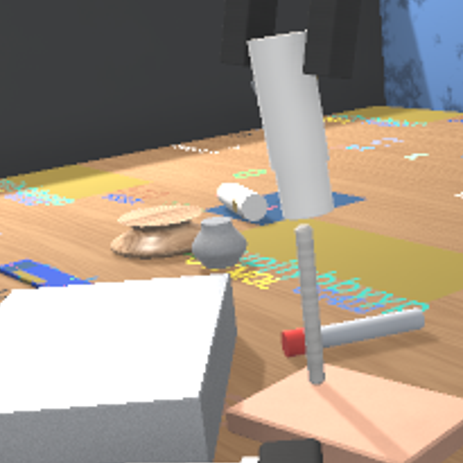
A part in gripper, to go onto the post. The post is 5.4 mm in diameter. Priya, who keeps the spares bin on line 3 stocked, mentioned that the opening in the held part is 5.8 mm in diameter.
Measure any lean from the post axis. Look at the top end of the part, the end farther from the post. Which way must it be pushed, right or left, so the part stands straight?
Right
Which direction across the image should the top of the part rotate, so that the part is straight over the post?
Right
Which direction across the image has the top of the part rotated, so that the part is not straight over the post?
Left
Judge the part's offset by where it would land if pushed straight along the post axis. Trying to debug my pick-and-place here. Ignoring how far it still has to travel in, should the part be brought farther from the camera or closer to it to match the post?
Farther
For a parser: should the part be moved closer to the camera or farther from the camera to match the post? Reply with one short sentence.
It should be moved farther from the camera.
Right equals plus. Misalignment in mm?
1.9 mm
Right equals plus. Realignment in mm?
-1.9 mm
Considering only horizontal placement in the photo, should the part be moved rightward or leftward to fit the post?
It should be moved leftward.
